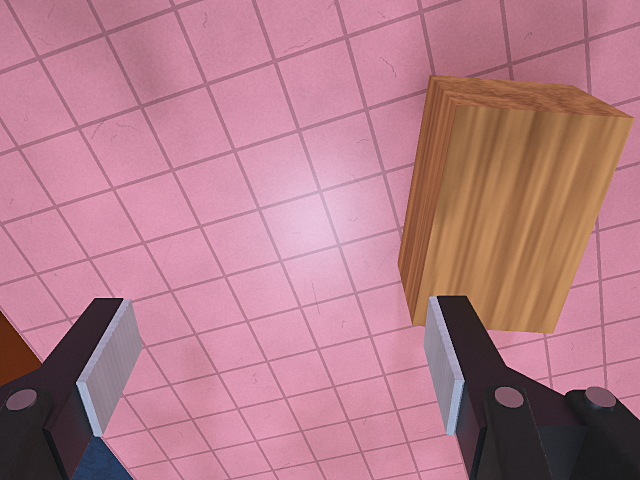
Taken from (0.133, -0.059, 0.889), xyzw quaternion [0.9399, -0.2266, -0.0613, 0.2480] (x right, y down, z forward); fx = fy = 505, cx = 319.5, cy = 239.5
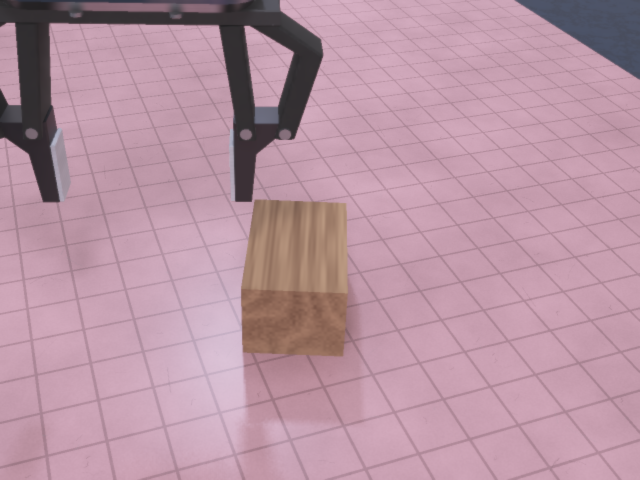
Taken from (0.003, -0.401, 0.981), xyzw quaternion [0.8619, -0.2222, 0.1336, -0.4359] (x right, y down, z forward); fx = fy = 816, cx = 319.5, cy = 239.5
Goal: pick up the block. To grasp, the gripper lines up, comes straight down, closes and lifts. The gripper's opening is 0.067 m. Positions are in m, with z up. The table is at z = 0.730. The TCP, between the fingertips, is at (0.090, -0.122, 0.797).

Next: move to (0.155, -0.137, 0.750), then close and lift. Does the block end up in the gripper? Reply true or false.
true

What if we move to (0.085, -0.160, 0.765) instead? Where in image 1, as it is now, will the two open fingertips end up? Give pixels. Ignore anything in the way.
(228, 348) and (436, 347)

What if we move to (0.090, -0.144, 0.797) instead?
(192, 385) and (458, 384)
